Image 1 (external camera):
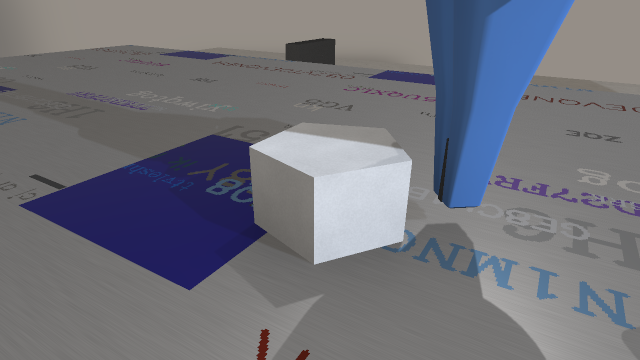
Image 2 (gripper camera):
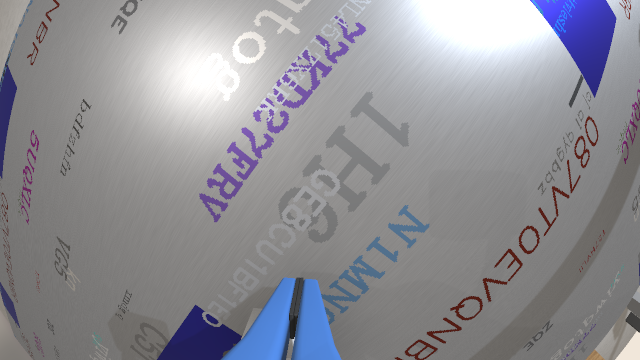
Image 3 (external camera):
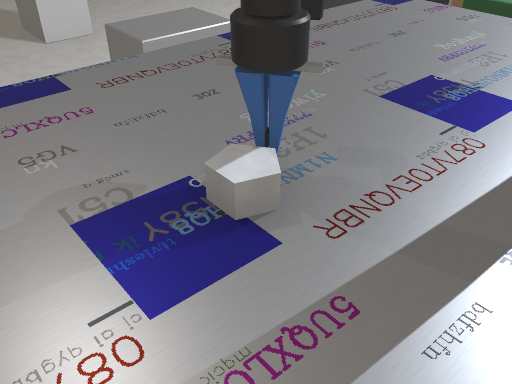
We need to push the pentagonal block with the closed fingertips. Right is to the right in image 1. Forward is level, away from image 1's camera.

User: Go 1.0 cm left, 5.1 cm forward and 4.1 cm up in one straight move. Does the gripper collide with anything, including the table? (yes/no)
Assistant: no
